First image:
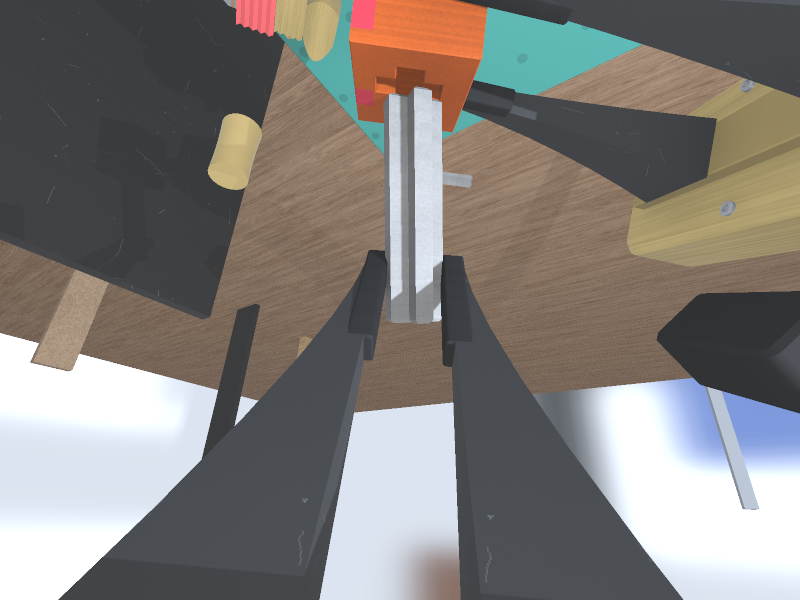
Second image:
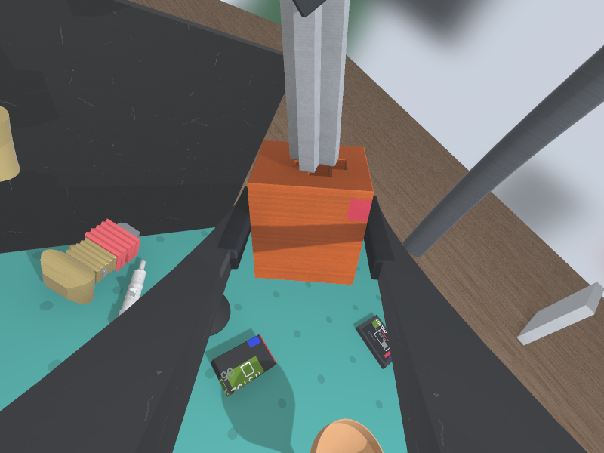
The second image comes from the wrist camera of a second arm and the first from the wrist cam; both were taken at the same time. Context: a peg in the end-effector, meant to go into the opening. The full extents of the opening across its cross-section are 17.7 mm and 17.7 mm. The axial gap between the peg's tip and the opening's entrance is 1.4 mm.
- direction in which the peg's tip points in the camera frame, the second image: [0.03, 0.69, 0.73]
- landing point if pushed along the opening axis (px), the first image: [413, 94]

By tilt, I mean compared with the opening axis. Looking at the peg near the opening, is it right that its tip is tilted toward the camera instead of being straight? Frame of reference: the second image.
No

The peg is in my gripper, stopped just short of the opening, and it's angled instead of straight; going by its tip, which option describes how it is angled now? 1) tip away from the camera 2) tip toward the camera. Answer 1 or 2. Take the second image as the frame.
1
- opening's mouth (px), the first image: [408, 88]
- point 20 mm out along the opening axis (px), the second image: [325, 103]
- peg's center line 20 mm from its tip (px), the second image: [314, 102]

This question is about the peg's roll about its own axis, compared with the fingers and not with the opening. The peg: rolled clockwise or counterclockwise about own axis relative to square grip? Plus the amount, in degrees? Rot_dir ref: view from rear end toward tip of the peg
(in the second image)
20° clockwise

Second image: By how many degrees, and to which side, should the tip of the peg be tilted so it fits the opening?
3° to the left

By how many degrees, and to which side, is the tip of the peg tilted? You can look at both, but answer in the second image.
3° to the right
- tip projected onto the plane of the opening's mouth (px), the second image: [313, 164]

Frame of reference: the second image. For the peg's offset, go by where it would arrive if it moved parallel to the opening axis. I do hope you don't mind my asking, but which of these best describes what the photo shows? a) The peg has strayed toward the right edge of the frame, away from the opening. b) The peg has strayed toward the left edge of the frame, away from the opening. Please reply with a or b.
b

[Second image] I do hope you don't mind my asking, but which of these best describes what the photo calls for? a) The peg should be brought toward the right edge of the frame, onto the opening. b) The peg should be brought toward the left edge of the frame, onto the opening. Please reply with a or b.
a

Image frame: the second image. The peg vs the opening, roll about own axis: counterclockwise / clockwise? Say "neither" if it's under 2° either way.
clockwise

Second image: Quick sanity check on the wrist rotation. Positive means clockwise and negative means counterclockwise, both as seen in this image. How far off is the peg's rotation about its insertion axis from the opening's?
16°

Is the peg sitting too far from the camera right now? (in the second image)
No

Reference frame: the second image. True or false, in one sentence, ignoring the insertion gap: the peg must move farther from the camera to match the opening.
True, it must move farther from the camera.
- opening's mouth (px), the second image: [320, 162]
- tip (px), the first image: [412, 98]
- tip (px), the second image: [314, 160]
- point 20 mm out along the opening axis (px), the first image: [400, 160]

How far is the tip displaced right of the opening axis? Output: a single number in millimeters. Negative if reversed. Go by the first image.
1.5
